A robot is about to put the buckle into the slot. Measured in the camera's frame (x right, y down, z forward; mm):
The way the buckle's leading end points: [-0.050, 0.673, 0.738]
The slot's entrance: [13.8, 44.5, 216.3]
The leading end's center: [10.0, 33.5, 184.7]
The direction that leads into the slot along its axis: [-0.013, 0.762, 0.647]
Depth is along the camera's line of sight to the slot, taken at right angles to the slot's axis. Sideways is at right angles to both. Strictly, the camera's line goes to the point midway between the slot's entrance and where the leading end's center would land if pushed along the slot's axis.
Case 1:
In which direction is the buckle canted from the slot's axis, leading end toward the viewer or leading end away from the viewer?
away

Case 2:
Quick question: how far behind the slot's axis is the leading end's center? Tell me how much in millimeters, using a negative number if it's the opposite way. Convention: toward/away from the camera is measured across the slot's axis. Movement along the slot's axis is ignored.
-17.3

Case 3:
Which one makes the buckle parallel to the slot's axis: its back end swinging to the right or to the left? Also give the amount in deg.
left, 3°

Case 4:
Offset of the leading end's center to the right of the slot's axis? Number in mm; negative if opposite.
-2.4
